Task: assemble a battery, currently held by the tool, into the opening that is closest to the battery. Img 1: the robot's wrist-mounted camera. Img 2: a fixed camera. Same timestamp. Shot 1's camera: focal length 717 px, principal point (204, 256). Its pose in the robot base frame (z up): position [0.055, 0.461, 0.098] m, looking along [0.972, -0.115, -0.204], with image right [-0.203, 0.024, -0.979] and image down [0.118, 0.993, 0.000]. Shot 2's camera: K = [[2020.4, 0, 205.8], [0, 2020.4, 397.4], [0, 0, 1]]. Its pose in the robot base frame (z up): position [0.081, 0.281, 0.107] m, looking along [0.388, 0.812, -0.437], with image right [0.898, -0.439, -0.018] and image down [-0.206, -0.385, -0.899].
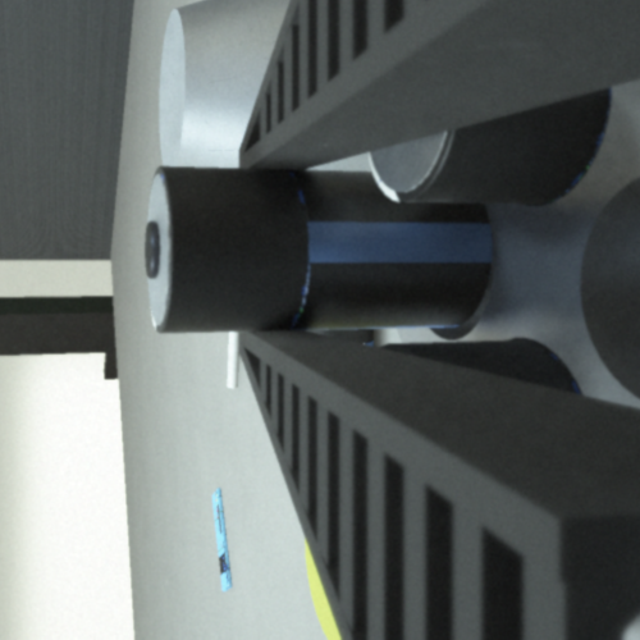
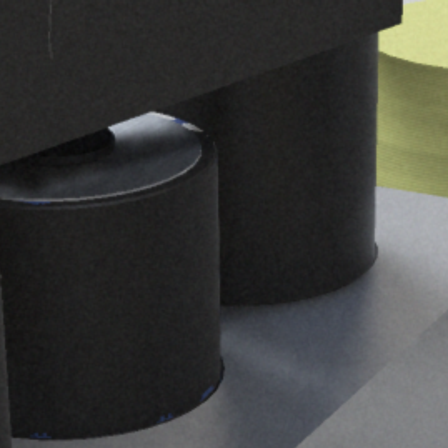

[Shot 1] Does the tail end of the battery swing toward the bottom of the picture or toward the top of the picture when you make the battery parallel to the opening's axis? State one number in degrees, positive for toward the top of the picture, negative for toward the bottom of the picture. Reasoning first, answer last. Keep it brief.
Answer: Tip at (448, 250)
50 mm back along its center line: (156, 249)
If it were straight, that would be at (156, 249)
The difference has a component of 0.0 px toward the top of the picture
At about 6.43 px/mm, that's 0.0 / 6.43 = 0.0 mm
Its tail end leans asin(0.0 / 50) = 0° that way
So: 0
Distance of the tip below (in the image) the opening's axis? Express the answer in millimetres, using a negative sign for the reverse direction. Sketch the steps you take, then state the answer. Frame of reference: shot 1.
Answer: Tip at (448, 250), opening at (446, 262)
Gap along the axis ≈ 0.1 mm
Pushed straight in, it lands at (449, 250)
Its miss has a component of 11.8 px toward the top of the picture
Scale that way ≈ 5.87 px/mm
Offset = 11.8 / 5.87 = 2.0 mm
So: -2.0
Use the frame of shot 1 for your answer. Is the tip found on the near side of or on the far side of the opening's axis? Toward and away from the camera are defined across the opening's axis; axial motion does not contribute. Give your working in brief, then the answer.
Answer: Shot 1: tip at (448, 250), opening at (446, 262)
Shot 2: tip at (243, 256), opening at (244, 249)
Let g be the gap along the axis, d the offset away from shot 1's camera, and s the offset downward in shot 1
s ≈ -2.0 mm
In shot 1 it looks -0.3 mm out along the axis: 0.86 g + 0.51 d = -0.3
In shot 2 it looks -0.1 mm across the axis (right is positive): 0.94 d - 0.34 s = -0.1
Solving: g = 0.1 mm, d = -0.8 mm
So: Near side
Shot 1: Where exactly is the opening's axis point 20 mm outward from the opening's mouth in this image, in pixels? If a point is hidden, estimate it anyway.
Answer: (336, 262)
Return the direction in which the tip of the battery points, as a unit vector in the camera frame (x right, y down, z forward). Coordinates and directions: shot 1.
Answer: [0.98, 0.00, 0.20]
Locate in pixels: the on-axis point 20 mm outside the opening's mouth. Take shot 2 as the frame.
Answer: (242, 54)
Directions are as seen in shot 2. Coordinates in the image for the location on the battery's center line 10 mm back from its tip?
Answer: (242, 160)
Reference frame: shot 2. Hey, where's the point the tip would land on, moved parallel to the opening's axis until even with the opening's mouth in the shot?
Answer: (243, 257)
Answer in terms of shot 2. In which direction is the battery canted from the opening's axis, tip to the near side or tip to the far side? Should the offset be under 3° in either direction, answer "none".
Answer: none
